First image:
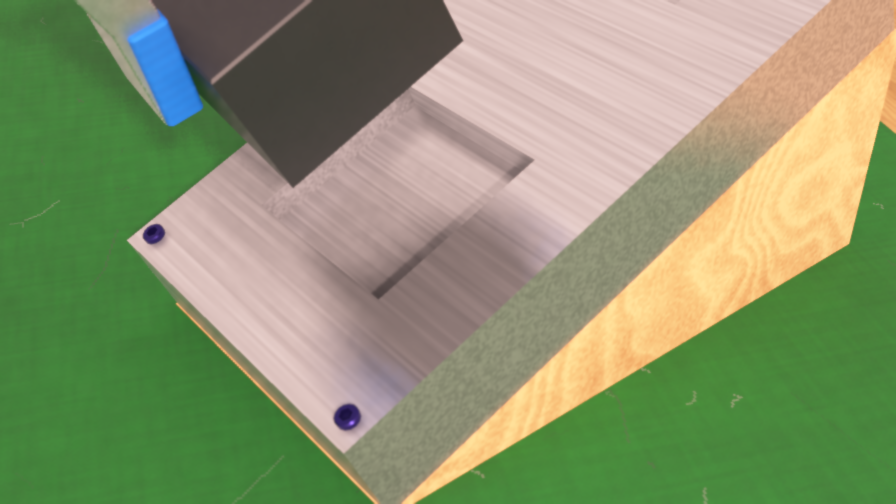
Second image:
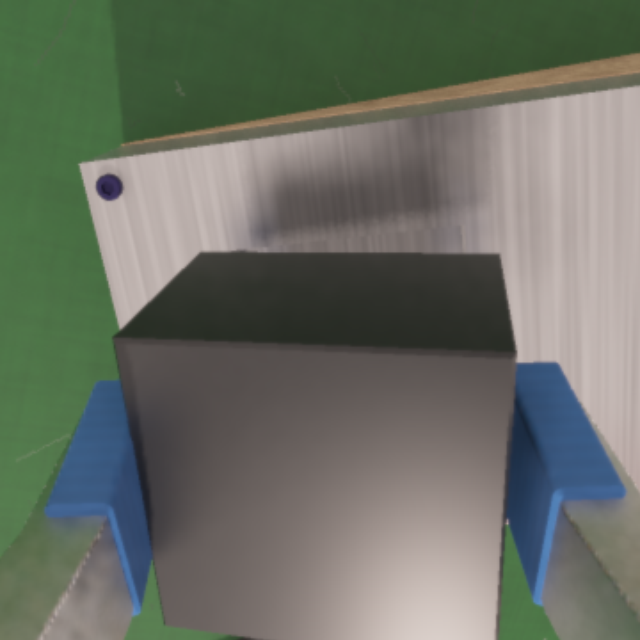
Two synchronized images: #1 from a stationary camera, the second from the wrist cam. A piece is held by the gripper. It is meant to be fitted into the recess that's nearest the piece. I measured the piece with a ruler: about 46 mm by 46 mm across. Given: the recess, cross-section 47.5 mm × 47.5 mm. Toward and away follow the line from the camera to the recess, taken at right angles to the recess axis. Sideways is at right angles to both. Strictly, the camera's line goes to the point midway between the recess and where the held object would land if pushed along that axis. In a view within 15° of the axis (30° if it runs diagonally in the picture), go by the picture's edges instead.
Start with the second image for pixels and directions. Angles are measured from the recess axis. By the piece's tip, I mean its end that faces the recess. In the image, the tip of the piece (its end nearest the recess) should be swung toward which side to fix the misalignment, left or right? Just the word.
left

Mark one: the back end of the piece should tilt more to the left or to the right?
right

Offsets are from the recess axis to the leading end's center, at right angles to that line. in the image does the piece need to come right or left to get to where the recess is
right

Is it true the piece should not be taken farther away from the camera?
No

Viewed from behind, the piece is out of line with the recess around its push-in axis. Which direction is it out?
Clockwise

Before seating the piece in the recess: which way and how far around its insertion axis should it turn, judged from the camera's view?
counterclockwise 5°

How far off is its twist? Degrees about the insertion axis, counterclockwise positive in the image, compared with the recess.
-5

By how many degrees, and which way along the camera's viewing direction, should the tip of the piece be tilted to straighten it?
3° away from the camera

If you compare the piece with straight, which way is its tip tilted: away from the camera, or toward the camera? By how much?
Toward the camera, 3 degrees
